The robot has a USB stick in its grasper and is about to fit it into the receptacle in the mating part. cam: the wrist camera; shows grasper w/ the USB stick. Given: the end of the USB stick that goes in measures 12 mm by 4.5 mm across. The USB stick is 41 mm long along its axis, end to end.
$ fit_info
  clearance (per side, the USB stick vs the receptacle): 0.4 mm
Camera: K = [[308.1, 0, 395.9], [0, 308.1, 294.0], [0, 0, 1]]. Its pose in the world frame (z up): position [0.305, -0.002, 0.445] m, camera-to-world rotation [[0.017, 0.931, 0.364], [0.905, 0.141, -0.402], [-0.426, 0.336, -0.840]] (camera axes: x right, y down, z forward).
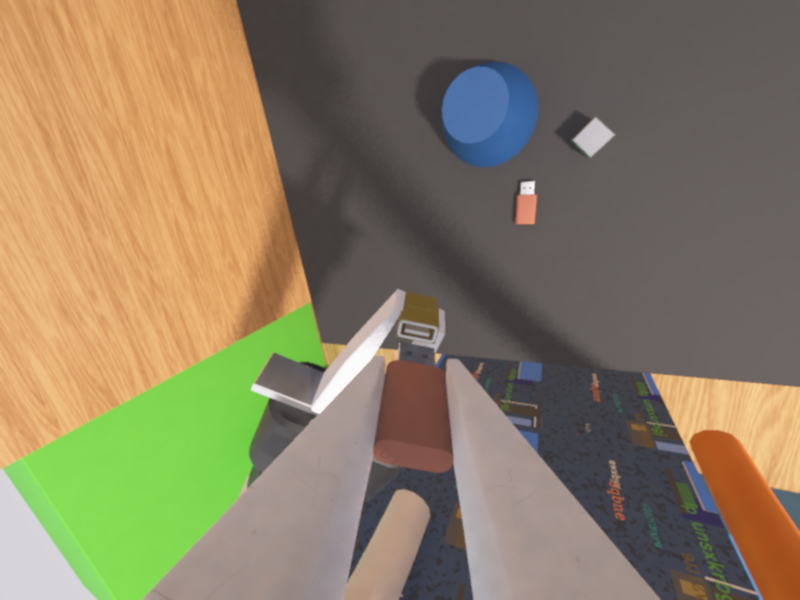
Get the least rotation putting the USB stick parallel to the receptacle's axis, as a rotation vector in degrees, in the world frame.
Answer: [0, -4, 2]
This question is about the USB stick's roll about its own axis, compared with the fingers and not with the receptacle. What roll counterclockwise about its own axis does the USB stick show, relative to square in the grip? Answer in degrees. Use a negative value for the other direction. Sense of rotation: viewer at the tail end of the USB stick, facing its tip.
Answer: -10
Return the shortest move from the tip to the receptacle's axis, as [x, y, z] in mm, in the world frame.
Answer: [0.1, 0.3, -0.1]
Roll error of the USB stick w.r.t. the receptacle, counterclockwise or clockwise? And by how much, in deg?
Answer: 0°
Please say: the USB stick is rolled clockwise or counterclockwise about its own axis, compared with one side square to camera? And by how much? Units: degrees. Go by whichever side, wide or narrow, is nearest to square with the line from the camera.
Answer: 10° clockwise
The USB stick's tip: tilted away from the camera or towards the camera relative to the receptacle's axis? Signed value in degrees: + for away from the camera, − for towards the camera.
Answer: -4
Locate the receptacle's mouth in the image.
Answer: [417, 331]
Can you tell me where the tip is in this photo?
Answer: [416, 349]
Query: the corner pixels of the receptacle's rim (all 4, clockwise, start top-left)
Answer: [402, 322], [435, 329], [432, 340], [399, 334]
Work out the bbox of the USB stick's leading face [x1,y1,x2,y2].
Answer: [397, 341, 434, 358]
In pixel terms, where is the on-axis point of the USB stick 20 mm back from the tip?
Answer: [414, 391]
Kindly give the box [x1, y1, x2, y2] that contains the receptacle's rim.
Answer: [399, 322, 435, 340]
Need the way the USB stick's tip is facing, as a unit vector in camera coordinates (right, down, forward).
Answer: [0.07, -0.44, 0.90]
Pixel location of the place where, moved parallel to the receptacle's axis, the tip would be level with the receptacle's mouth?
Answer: [416, 331]
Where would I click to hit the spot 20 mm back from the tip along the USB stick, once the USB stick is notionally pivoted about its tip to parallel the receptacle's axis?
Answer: [414, 387]
